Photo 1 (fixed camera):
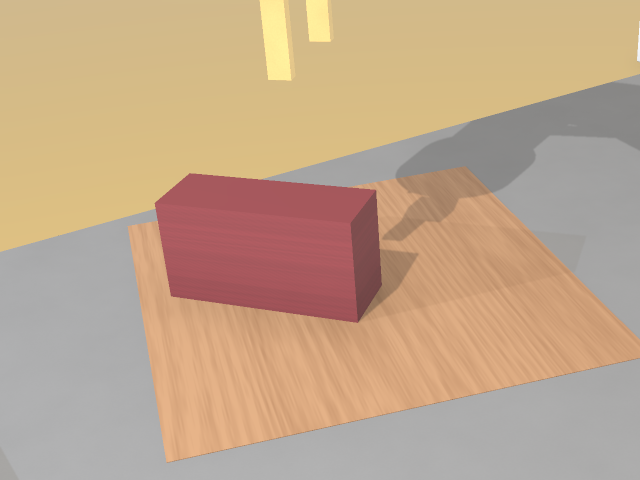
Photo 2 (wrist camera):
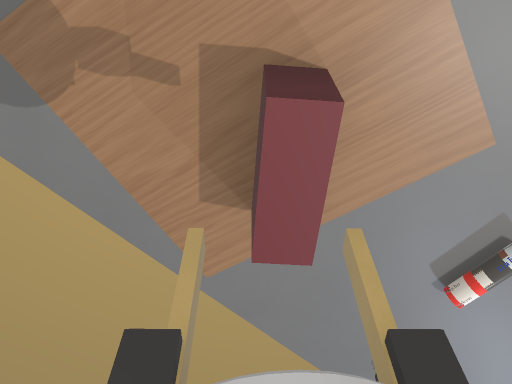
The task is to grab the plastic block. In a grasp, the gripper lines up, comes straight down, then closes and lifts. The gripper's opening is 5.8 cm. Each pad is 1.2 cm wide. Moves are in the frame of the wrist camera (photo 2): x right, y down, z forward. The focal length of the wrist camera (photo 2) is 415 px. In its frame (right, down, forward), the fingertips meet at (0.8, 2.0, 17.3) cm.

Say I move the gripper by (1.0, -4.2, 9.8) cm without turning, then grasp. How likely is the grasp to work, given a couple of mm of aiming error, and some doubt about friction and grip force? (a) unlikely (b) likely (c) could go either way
b
